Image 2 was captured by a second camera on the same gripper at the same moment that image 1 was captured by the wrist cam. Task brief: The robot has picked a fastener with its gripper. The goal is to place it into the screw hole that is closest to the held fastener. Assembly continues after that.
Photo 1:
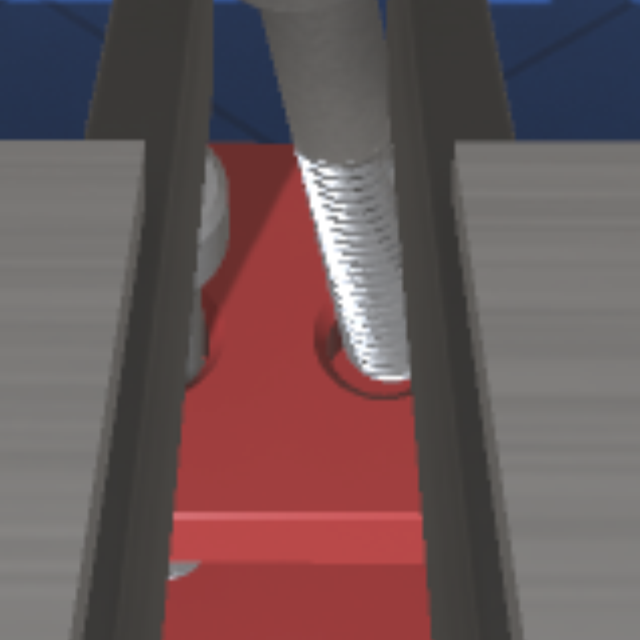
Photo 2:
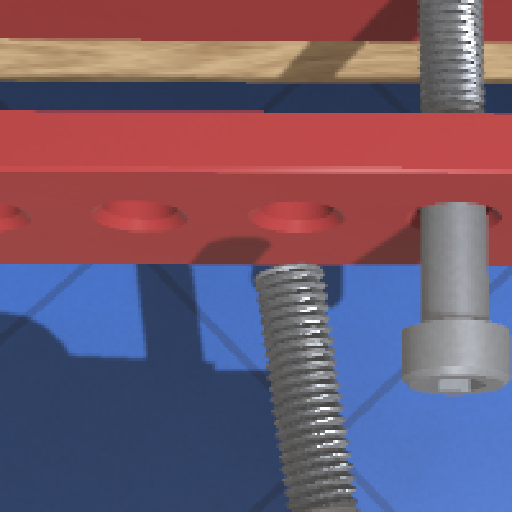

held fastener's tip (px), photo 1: x=394, y=337
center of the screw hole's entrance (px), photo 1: x=382, y=336
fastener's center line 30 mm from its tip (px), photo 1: x=338, y=91
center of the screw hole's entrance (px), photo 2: x=296, y=217
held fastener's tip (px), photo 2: x=288, y=273
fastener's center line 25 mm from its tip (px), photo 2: x=321, y=494
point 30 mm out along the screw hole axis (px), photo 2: x=292, y=472
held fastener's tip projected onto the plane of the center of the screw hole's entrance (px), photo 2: x=289, y=202
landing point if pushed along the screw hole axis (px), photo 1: x=391, y=397
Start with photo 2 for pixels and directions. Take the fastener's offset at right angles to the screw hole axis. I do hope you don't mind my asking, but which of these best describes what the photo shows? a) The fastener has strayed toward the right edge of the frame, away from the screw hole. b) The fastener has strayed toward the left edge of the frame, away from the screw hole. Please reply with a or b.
b
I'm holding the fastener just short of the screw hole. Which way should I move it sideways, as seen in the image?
Right.
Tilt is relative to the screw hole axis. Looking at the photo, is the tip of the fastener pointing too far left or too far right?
It's pointing too far left.
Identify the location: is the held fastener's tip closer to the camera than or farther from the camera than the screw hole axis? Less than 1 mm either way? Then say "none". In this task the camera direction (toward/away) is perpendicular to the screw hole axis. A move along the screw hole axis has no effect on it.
closer
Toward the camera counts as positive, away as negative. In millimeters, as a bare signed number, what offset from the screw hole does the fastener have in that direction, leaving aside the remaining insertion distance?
5.3
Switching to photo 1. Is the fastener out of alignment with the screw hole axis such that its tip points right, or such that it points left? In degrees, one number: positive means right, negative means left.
9
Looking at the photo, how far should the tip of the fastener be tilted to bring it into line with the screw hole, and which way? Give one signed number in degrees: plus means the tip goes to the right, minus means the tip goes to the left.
-9°
